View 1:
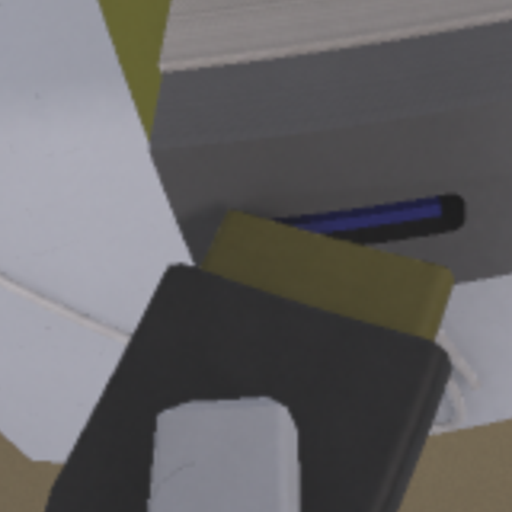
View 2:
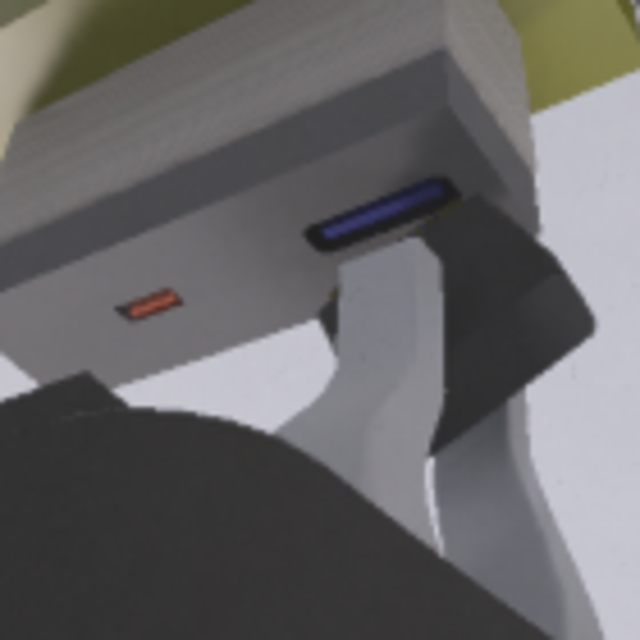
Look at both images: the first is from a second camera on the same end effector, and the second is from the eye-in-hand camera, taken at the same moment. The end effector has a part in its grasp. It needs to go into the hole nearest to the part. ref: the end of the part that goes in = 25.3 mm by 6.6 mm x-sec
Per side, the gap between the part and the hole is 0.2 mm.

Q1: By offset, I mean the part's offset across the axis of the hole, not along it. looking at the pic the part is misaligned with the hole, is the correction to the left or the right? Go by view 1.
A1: to the right

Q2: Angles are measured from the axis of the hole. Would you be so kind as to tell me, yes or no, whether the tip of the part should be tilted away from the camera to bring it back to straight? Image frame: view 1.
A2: Yes

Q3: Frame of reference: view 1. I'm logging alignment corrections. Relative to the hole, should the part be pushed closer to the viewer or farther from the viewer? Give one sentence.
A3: It should be pushed farther from the viewer.

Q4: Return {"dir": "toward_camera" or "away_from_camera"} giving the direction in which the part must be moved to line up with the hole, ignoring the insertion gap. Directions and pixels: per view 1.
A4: {"dir": "away_from_camera"}

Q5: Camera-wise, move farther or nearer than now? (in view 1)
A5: Farther

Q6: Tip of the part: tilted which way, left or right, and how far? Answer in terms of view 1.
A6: 24° to the right

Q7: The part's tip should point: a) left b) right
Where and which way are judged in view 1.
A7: a
